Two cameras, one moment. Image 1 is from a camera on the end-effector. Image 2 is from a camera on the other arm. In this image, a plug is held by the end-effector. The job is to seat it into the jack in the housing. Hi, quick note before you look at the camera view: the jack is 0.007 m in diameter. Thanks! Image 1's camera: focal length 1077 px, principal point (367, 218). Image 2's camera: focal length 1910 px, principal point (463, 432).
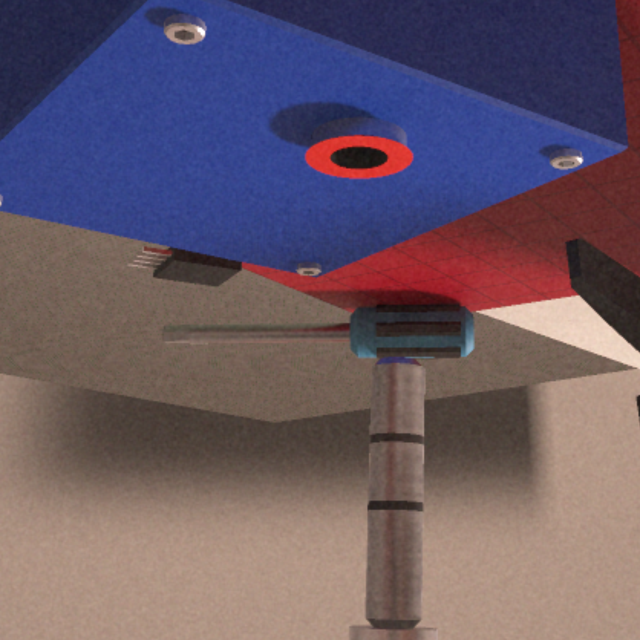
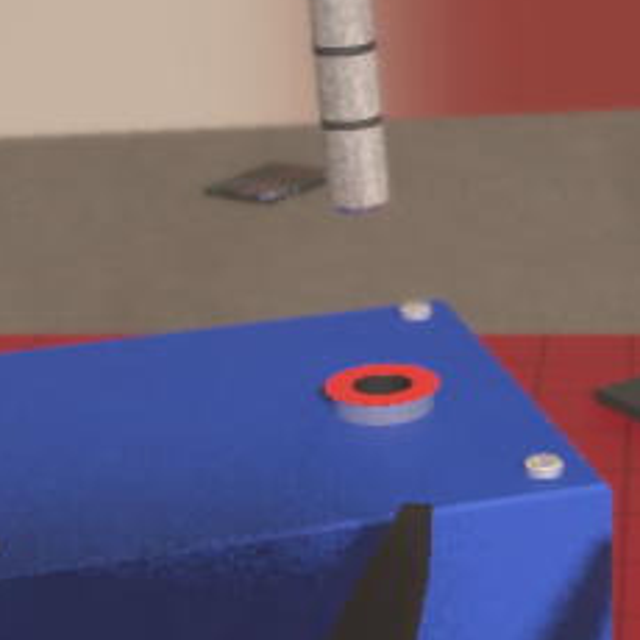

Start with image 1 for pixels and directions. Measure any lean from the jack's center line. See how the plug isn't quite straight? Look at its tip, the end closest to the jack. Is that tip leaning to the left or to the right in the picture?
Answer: Right
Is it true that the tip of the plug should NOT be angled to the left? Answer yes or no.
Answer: no
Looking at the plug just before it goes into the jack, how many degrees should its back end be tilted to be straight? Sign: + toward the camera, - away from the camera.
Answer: +2°
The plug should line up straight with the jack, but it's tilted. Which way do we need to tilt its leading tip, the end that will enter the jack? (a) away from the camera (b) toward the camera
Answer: a
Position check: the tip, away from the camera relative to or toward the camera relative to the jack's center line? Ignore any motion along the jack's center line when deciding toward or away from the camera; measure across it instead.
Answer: Away
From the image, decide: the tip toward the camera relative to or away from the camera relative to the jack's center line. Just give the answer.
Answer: Away
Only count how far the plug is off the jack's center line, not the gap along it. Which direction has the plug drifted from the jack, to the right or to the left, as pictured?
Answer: It has drifted to the right.
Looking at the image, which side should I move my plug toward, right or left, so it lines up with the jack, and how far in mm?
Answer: Left, 4.6 mm
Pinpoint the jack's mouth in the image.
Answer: (359, 157)
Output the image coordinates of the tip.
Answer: (398, 360)
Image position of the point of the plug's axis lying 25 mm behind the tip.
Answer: (394, 580)
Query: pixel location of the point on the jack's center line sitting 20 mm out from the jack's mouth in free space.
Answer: (358, 318)
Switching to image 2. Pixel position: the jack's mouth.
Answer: (382, 384)
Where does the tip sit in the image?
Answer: (359, 208)
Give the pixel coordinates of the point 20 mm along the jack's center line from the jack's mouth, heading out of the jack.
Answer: (373, 213)
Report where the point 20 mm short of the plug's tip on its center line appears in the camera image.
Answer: (341, 16)
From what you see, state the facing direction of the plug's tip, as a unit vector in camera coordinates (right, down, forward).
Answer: [0.07, 0.92, 0.39]
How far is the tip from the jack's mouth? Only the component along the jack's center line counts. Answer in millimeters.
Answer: 23.1 mm
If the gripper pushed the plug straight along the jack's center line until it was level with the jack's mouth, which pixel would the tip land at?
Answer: (371, 413)
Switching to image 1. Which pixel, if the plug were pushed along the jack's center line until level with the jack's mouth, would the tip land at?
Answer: (396, 181)
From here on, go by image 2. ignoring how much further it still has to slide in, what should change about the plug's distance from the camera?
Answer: make it farther
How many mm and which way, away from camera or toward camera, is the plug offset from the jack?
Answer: 8.8 mm toward the camera.
